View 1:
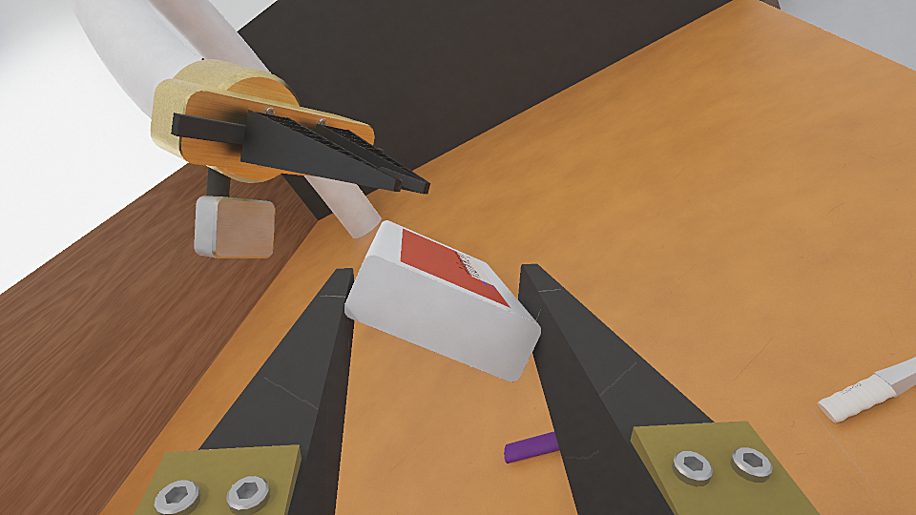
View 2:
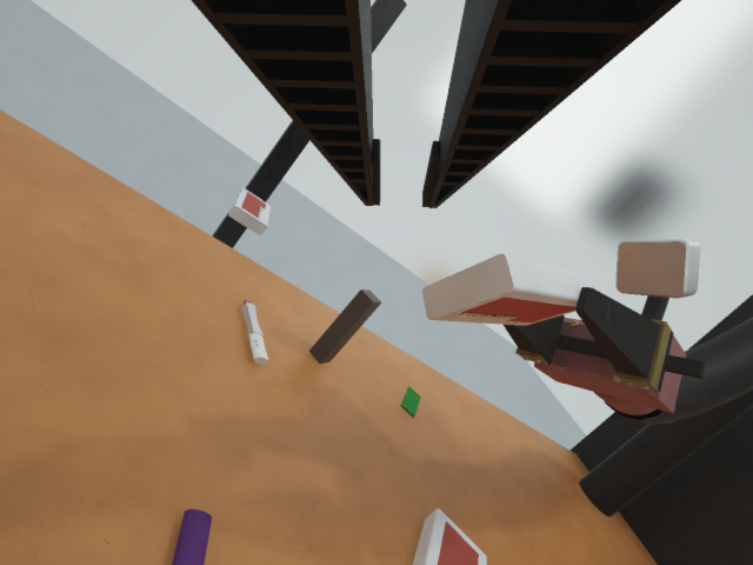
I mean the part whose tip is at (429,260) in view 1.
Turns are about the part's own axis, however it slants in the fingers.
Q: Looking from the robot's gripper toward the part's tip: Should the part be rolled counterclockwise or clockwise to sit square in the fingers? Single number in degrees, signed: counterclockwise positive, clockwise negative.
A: +25

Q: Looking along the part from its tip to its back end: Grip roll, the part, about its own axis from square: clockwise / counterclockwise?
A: Counterclockwise

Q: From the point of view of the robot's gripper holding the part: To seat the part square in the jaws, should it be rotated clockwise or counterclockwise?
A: Counterclockwise

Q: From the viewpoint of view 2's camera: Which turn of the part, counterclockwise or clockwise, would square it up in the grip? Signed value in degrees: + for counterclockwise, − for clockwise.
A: -25
